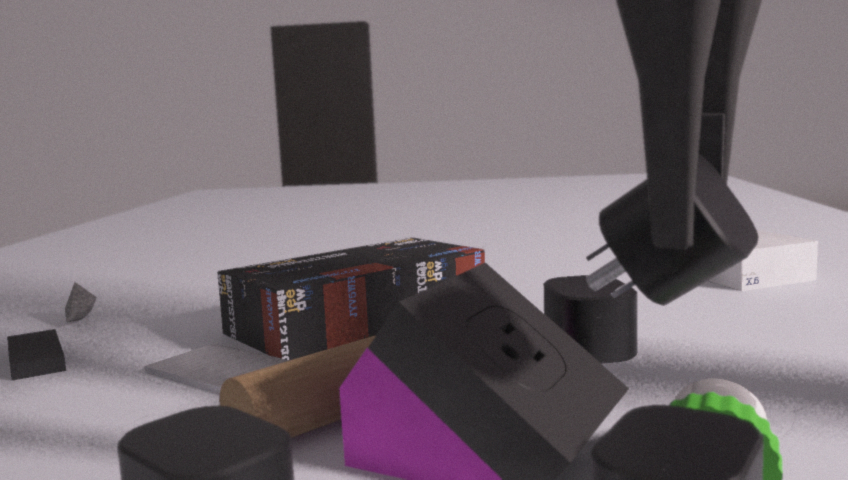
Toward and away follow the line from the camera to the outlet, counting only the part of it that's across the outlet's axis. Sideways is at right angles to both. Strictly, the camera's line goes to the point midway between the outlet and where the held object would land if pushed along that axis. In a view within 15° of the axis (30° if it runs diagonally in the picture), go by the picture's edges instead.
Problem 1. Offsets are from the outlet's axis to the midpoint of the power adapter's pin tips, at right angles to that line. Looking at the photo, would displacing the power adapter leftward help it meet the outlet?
Yes

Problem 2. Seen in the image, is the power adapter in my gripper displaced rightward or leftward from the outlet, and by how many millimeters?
Rightward, 5.8 mm

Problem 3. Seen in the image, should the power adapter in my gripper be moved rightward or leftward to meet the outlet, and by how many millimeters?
Leftward, 5.8 mm

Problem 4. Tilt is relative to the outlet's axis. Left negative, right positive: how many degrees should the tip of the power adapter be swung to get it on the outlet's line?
16.6°

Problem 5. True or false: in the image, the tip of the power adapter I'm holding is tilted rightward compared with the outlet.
False

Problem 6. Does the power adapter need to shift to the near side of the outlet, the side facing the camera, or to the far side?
far

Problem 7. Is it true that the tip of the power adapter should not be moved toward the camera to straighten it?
No

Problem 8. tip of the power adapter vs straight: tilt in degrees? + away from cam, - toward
+3.0°

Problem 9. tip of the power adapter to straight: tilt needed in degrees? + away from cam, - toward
-3.0°
